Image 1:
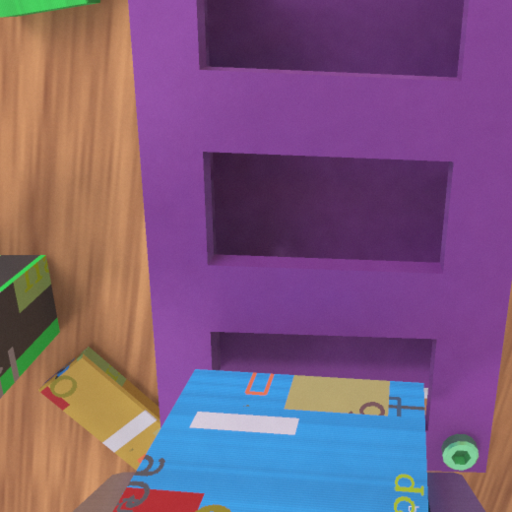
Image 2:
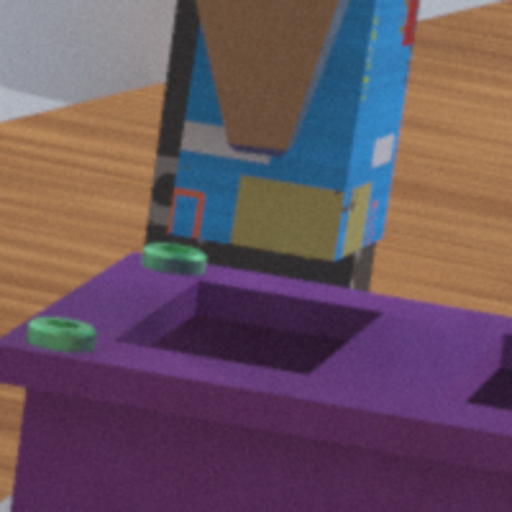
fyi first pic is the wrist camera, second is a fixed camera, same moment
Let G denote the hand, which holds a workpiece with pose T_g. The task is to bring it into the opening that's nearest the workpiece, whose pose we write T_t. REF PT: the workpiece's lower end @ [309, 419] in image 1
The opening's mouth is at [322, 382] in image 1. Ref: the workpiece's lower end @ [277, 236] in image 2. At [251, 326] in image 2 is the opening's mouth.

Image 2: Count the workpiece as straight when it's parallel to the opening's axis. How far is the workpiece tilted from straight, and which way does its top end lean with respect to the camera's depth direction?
5 degrees, top end away from the camera

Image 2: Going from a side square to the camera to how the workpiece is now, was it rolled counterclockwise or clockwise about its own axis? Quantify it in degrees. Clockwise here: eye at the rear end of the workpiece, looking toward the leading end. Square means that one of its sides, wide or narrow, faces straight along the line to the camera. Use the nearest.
8° clockwise

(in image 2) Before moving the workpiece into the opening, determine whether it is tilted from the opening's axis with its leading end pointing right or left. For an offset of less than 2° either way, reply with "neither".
neither

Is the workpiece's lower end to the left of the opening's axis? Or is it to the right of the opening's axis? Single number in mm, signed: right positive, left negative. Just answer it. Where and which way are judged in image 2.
1.3

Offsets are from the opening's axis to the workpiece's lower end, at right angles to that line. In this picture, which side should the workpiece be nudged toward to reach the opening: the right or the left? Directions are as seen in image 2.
It should be nudged toward the left.

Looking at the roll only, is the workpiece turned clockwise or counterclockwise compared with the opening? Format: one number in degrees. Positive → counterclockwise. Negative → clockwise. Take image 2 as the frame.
3

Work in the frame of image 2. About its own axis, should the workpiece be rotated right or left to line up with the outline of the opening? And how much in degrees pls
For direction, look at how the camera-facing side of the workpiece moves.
3° left

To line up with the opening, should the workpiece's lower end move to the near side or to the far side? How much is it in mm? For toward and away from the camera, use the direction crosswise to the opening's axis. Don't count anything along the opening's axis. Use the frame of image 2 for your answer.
1.3 mm to the near side

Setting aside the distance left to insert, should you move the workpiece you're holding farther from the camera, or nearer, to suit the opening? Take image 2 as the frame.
Nearer

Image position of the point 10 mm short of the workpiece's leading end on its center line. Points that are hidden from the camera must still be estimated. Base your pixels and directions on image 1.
[295, 477]

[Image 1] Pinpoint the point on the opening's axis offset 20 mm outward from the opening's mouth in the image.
[311, 490]

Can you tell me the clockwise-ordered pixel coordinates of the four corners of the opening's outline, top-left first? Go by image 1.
[210, 331], [436, 339], [428, 430], [214, 424]

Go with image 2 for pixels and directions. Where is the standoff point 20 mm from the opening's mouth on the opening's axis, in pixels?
[279, 126]

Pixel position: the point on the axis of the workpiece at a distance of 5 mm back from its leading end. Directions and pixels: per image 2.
[285, 185]

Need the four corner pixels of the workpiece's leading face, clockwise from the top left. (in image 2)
[167, 233], [225, 212], [382, 238], [334, 261]

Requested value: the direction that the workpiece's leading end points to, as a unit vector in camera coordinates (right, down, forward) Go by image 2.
[-0.15, 0.97, 0.17]

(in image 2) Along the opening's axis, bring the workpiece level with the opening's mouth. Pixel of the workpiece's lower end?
[265, 325]

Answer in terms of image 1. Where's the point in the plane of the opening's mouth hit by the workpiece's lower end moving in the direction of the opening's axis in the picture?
[314, 377]
